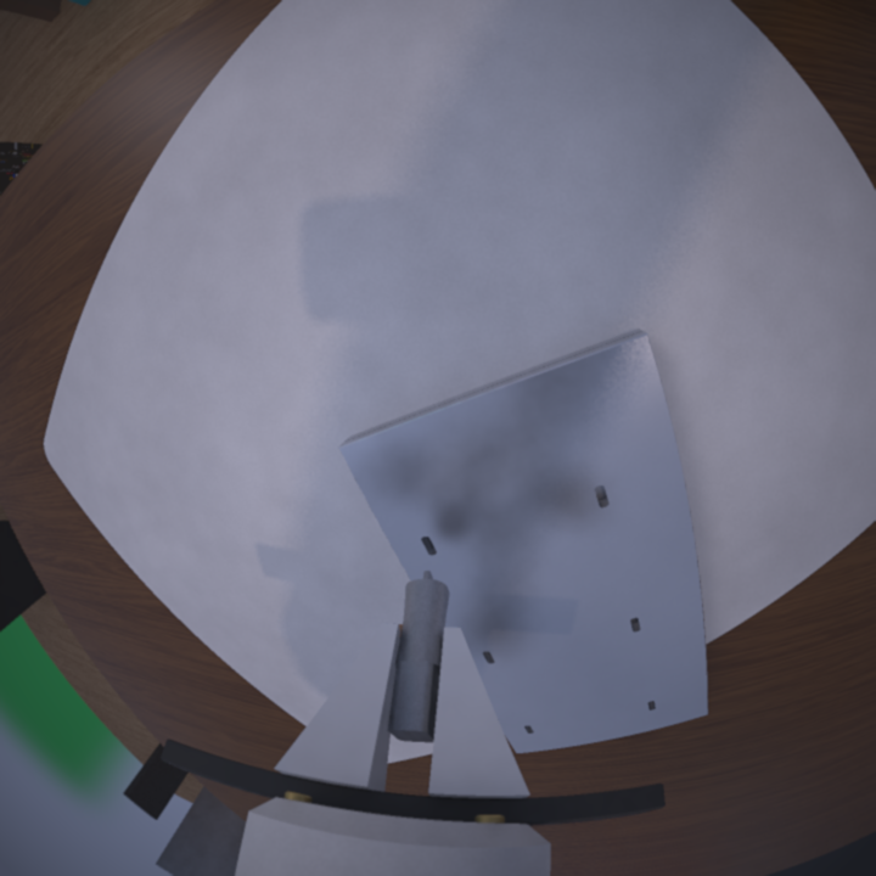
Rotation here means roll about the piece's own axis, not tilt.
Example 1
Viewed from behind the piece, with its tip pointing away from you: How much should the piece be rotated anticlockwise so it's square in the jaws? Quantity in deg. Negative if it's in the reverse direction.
-10
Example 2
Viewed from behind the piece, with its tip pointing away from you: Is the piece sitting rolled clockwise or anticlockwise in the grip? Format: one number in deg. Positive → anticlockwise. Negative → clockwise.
10
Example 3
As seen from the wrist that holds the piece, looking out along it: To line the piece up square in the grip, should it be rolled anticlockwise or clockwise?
Clockwise
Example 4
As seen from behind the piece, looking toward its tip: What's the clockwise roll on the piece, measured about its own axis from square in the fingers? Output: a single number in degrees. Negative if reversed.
-10
